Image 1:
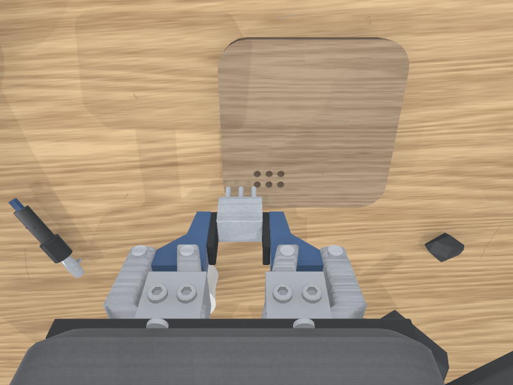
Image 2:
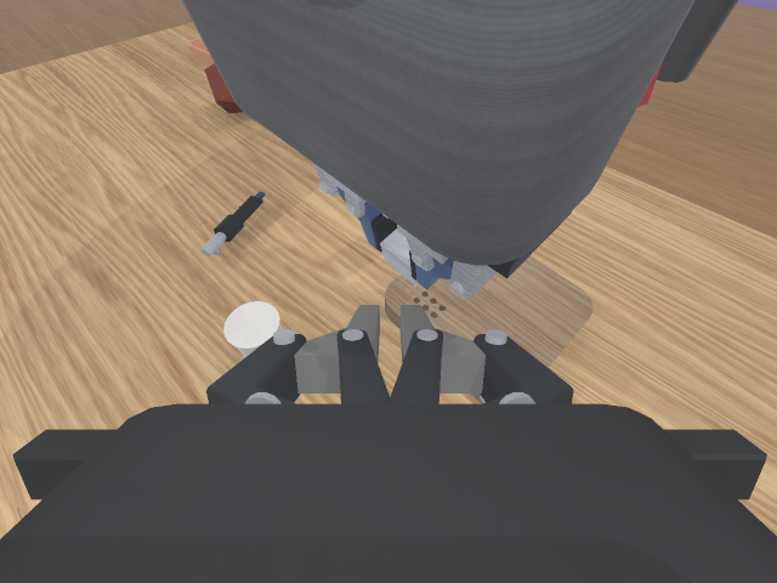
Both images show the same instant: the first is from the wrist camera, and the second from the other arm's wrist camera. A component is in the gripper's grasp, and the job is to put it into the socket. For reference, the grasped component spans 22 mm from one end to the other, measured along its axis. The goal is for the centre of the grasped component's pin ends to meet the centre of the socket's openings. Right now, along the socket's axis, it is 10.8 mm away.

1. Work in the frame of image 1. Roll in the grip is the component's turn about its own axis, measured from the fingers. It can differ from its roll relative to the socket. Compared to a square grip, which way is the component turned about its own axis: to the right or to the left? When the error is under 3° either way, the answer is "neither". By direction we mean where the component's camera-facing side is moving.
neither
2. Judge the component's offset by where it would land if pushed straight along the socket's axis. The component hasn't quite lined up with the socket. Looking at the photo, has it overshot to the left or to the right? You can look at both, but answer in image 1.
It has overshot to the left.
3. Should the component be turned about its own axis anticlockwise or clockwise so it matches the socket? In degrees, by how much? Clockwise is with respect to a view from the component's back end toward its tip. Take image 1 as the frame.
0°
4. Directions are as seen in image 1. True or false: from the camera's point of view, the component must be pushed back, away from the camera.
False
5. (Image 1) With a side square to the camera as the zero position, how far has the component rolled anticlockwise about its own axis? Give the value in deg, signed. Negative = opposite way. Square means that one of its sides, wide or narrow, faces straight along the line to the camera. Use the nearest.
3
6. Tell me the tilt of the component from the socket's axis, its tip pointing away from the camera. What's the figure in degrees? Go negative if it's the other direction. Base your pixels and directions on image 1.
-13
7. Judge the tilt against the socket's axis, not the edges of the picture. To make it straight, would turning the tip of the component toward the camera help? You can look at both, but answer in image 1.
No
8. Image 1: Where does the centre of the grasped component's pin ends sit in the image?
x=241, y=193
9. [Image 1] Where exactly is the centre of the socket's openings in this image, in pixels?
x=269, y=179
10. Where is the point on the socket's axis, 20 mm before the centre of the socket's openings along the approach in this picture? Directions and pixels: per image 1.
x=270, y=202
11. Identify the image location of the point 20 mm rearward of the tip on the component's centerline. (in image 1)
x=240, y=229
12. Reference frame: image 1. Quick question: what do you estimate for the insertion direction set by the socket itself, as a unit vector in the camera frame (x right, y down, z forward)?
[0.00, -0.48, 0.88]
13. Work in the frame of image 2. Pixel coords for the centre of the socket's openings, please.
x=429, y=303
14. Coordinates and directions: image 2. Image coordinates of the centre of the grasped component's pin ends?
x=410, y=273
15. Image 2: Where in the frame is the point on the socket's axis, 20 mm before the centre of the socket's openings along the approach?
x=435, y=275
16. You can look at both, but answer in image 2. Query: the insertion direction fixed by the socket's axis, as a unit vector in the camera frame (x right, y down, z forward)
[-0.01, 0.59, 0.81]
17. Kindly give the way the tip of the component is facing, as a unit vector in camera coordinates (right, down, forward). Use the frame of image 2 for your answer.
[0.14, 0.45, 0.88]
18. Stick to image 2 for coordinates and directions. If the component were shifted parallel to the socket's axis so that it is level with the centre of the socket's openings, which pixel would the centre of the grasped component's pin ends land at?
x=409, y=289
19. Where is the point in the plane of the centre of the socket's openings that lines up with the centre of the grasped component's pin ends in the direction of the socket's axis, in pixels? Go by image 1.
x=242, y=181
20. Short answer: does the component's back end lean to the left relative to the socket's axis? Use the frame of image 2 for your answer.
yes
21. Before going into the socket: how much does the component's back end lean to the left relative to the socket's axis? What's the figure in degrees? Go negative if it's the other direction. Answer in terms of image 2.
7
